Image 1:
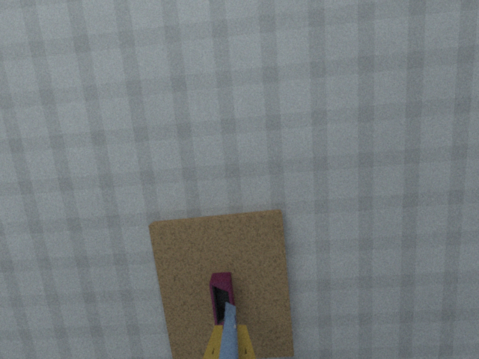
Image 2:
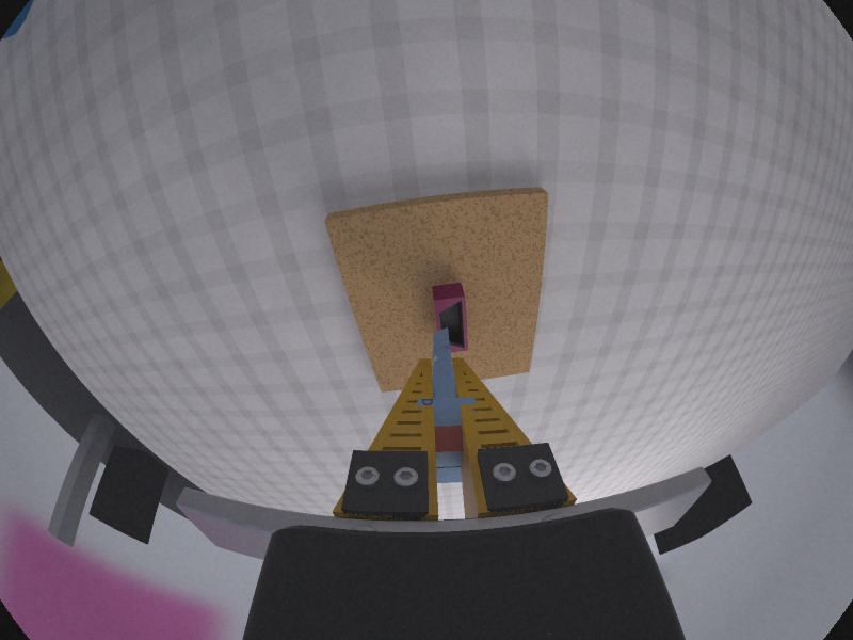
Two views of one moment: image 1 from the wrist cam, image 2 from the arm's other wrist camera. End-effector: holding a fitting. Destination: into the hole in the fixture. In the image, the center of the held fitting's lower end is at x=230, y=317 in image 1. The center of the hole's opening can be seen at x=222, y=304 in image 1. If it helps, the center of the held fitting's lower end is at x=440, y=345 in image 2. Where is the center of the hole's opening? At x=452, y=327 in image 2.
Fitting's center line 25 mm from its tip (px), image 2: x=443, y=396
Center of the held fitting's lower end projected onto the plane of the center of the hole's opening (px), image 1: x=232, y=304
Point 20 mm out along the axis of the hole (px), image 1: x=217, y=333
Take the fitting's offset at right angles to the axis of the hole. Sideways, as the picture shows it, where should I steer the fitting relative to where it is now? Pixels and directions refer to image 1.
Further left
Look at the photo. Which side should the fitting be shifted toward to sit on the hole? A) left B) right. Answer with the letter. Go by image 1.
A
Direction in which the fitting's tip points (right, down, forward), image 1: [-0.01, -0.16, 0.99]
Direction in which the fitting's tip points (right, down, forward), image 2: [-0.01, -0.64, 0.77]
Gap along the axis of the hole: 10.1 mm
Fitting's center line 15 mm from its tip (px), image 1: x=230, y=341
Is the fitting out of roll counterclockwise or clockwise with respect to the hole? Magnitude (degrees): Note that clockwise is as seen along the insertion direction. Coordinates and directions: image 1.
Clockwise, 6 degrees
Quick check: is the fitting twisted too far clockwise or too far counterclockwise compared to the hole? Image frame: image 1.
clockwise
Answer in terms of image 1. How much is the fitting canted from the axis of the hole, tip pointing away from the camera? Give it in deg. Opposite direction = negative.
0
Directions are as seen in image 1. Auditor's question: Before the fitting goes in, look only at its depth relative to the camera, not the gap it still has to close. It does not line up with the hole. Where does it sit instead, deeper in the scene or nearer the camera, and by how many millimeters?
Nearer the camera, 1.4 mm
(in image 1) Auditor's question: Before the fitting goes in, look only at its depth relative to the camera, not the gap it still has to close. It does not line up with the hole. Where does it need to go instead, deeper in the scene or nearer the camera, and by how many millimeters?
Deeper in the scene, 1.4 mm
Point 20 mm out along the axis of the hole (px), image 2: x=458, y=362
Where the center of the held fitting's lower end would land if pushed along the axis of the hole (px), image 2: x=437, y=329
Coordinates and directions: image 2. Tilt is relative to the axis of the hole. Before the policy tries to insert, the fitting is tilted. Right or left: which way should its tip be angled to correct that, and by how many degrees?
Left, 3 degrees
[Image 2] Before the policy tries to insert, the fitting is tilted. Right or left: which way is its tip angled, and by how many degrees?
Right, 3 degrees
